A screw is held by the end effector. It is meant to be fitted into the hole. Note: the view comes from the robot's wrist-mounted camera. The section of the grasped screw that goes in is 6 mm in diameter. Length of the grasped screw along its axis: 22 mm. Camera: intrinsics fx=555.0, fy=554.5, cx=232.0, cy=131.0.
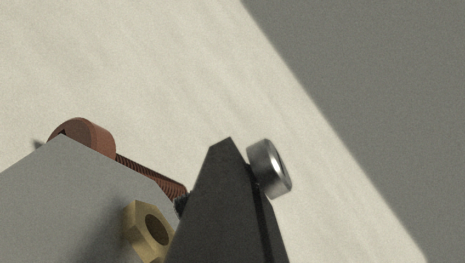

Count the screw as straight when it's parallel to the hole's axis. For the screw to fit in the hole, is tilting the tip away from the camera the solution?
Yes
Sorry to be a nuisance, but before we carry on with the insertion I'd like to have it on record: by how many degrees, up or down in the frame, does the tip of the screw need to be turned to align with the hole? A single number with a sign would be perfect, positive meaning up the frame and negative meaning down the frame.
-8°
